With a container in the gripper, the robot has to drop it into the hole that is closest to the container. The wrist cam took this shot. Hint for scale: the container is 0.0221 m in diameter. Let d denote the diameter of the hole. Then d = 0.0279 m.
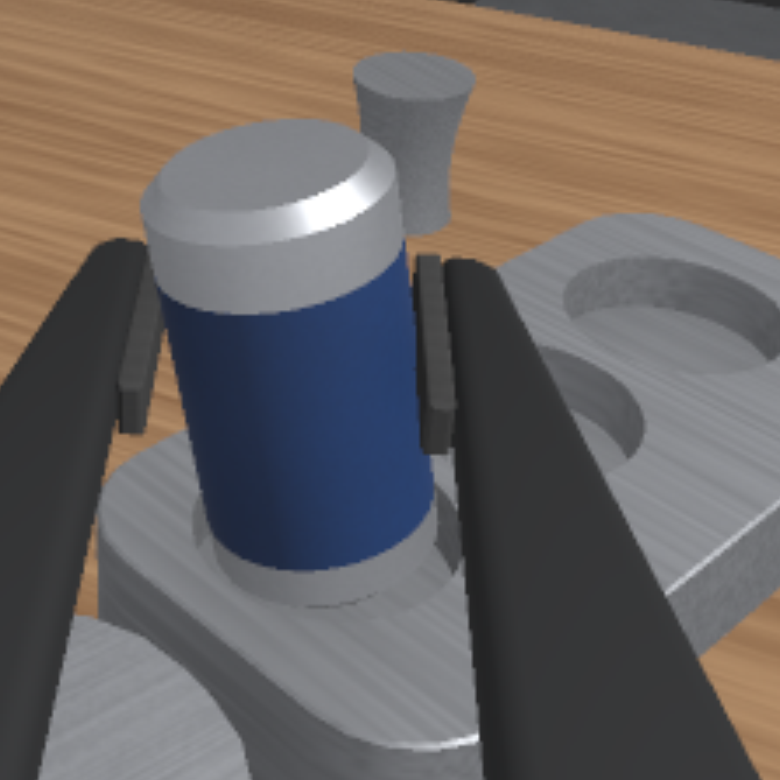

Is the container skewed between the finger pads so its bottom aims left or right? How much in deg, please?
11° right
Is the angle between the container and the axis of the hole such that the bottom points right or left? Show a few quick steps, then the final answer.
Bottom at (327, 545)
30 mm back along its center line: (282, 282)
If it were straight, that would be at (349, 285)
The difference has a component of 67.0 px left
At about 11.38 px/mm, that's 67.0 / 11.38 = 5.9 mm
Its rear end leans asin(5.9 / 30) = 11° that way, so its bottom points right
=> right
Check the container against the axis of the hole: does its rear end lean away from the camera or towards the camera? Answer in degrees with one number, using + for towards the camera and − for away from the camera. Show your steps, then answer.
If it were straight, the container would be seen about 49° from end-on
It's seen about 51° from end-on
Its rear end leans 51 - 49 = 2° away from the camera, so its bottom points towards the camera
=> -2
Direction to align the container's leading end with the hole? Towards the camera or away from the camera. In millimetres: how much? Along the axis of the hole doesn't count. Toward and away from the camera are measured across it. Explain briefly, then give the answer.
Bottom at (327, 545), hole at (327, 524)
Gap along the axis ≈ 1.9 mm
Pushed straight in, it lands at (325, 560)
Its miss has a component of 35.4 px towards the camera
Scale that way ≈ 6.57 px/mm
Offset = 35.4 / 6.57 = 5.4 mm
=> 5.4 mm away
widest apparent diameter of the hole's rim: 273 px
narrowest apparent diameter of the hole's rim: 177 px
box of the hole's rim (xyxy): [192, 442, 464, 621]
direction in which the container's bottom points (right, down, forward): [0.18, 0.86, 0.49]
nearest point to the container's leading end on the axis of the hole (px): (328, 510)
